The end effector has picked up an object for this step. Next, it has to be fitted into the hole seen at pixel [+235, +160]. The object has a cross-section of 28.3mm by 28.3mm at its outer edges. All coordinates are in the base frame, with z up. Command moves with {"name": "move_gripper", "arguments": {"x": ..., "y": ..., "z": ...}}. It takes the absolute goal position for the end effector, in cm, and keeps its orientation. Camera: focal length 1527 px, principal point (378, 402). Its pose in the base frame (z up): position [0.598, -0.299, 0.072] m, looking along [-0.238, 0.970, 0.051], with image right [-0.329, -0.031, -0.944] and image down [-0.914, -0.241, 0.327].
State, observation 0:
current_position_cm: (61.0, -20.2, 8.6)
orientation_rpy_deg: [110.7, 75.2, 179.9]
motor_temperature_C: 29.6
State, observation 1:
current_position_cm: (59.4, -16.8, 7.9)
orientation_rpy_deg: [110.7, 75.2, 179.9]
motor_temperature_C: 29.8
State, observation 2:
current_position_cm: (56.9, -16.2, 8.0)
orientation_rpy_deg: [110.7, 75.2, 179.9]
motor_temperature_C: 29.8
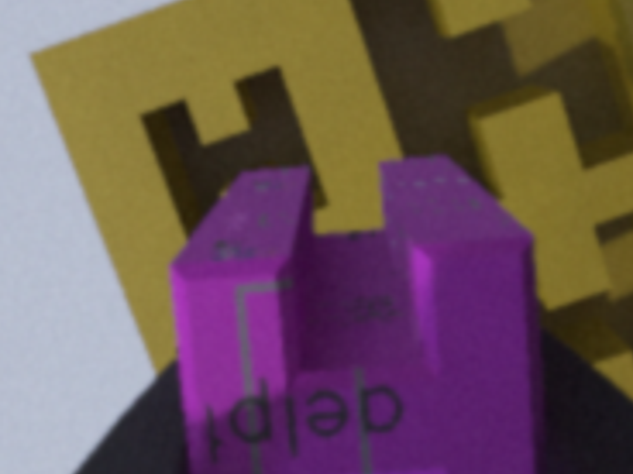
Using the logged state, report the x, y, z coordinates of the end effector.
(56.9, -16.2, 8.0)
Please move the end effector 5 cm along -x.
{"name": "move_gripper", "arguments": {"x": 51.9, "y": -16.2, "z": 8.0}}
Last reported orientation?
[110.7, 75.2, 179.9]
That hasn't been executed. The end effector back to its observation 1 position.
{"name": "move_gripper", "arguments": {"x": 59.4, "y": -16.8, "z": 7.9}}
